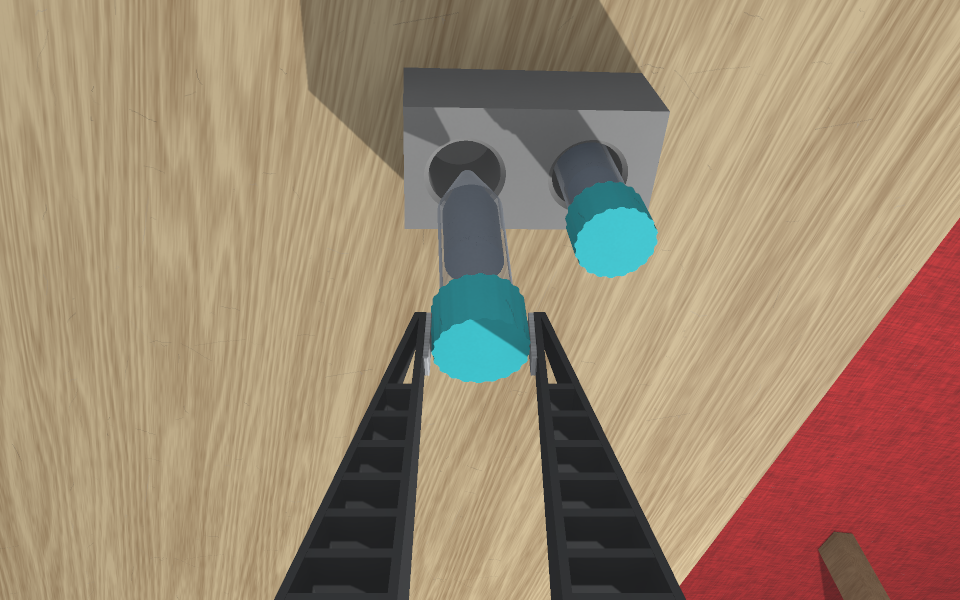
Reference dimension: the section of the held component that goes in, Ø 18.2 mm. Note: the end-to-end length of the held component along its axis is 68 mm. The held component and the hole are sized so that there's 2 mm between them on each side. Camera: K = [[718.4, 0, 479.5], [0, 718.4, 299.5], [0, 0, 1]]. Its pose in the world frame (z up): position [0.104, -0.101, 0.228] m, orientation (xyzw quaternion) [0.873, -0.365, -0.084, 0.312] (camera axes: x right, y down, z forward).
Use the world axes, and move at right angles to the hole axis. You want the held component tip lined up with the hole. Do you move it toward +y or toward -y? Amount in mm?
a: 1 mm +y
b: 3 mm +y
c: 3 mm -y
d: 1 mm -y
c

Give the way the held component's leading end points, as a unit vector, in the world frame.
[0.11, 0.09, -0.99]

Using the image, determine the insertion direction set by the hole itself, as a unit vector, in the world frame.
[0.00, 0.00, -1.00]

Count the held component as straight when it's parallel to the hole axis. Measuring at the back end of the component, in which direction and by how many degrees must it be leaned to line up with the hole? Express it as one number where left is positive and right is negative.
-2°

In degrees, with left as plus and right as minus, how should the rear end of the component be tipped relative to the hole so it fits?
-2°

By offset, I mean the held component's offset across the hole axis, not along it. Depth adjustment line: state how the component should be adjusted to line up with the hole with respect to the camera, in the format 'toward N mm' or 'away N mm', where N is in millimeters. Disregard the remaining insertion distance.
away 4 mm

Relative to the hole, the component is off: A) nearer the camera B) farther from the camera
A

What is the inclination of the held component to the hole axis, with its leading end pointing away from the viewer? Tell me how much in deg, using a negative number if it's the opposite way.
-8

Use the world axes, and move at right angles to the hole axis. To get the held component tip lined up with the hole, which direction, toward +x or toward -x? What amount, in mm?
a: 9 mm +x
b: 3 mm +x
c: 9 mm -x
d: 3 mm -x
d
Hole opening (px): [465, 176]
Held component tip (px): [467, 176]
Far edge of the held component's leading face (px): [468, 182]
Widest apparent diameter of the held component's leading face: 15 px
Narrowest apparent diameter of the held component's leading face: 13 px
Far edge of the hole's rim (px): [469, 207]
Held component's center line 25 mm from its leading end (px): [471, 231]
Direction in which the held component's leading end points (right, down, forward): [-0.06, -0.71, 0.70]
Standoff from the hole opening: 8 mm
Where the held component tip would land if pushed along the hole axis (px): [465, 164]
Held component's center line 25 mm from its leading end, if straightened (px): [473, 220]
